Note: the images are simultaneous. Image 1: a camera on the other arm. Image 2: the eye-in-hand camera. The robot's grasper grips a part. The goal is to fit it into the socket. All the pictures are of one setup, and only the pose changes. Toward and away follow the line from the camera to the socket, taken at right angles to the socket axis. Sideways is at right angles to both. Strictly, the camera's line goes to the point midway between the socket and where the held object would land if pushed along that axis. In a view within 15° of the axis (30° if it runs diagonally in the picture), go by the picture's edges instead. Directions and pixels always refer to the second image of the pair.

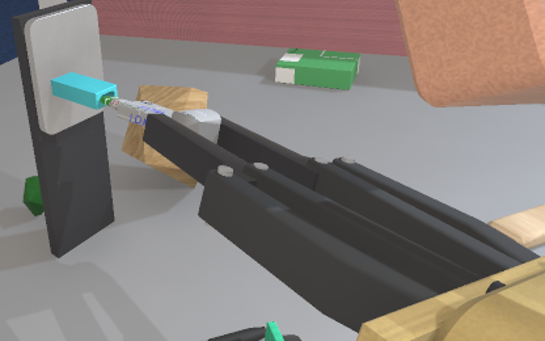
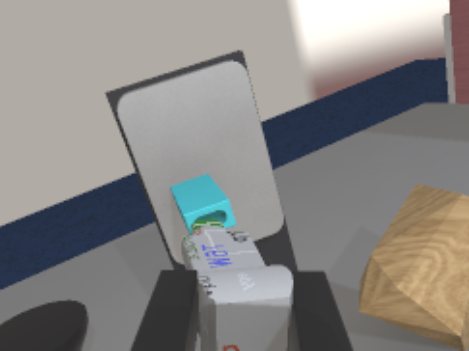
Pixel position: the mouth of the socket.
[210, 220]
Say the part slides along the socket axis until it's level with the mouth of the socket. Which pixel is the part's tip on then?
[205, 223]
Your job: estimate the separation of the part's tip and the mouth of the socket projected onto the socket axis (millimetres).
0 mm

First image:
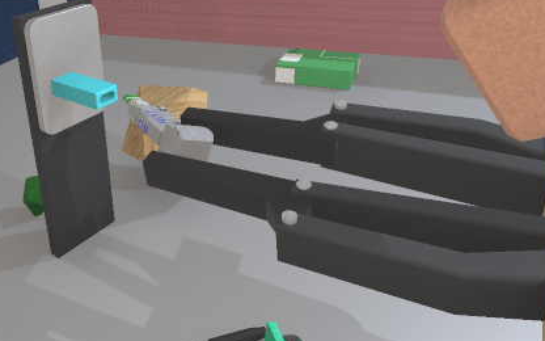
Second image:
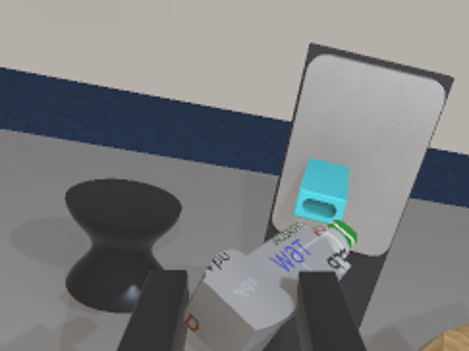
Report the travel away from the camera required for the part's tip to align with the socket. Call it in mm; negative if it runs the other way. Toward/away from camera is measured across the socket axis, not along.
-3
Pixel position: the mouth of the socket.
[319, 208]
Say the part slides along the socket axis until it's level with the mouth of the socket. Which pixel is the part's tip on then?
[347, 221]
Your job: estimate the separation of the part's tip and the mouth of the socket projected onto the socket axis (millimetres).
6 mm

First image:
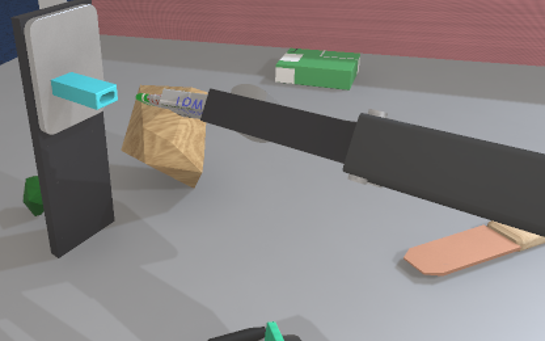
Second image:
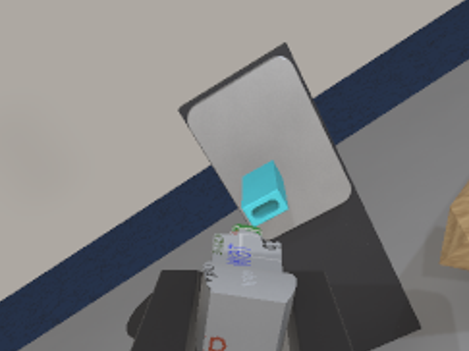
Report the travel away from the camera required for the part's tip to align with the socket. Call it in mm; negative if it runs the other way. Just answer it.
4
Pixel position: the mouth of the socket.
[265, 209]
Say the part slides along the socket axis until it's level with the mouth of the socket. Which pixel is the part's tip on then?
[246, 198]
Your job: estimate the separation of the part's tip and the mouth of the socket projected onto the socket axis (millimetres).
26 mm

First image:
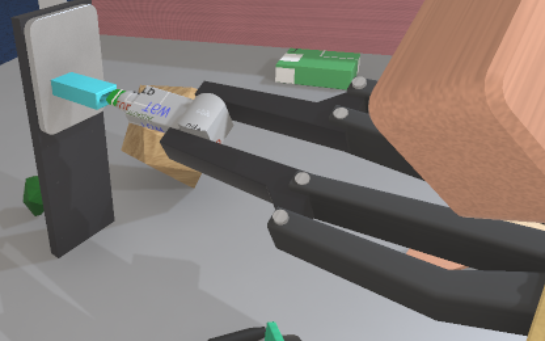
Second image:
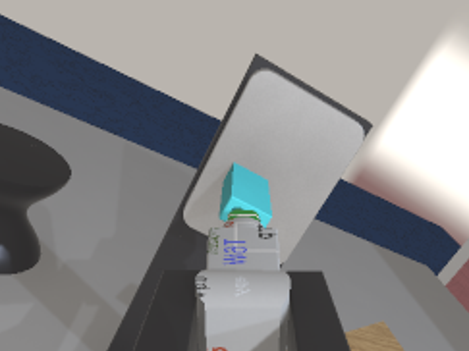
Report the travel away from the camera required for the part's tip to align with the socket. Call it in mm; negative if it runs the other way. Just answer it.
3
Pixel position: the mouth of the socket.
[245, 218]
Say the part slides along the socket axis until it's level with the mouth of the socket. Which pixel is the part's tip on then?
[243, 207]
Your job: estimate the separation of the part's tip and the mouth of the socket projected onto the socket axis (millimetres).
5 mm
